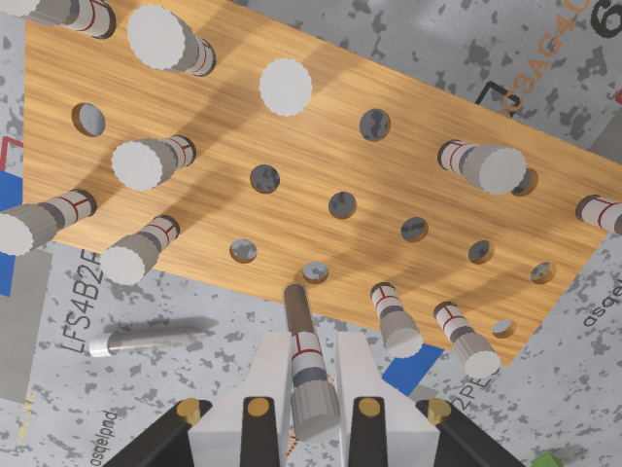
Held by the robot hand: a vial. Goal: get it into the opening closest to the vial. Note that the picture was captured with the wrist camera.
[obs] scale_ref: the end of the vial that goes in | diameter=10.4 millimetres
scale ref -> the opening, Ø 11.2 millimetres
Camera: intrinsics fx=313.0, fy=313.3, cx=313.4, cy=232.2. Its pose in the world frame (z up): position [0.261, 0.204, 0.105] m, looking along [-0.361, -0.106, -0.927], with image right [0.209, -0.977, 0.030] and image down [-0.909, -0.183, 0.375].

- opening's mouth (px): (315, 273)
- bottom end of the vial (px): (293, 290)
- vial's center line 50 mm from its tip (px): (315, 407)
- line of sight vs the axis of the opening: 29 degrees
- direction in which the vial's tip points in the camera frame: [-0.17, -0.49, 0.86]
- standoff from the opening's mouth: 5 mm
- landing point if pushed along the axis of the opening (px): (294, 284)
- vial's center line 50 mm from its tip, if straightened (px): (288, 393)
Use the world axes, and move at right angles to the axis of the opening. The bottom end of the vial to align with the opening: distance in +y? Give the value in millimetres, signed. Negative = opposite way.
-8
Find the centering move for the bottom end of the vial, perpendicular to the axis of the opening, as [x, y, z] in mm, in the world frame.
[7.2, -7.8, 0.0]
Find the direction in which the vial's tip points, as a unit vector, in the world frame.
[0.10, 0.17, -0.98]
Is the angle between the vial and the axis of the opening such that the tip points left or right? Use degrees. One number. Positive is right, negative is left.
-8
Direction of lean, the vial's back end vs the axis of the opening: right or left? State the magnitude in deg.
right, 8 degrees
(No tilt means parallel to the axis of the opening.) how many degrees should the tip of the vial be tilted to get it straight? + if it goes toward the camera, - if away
-7°
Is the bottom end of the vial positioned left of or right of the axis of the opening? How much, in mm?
left, 9 mm
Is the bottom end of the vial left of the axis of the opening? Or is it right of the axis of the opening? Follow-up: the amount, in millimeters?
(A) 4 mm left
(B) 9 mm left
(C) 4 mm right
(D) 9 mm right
B
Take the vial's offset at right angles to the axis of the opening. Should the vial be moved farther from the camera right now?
No
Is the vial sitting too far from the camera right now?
Yes
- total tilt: 11 degrees
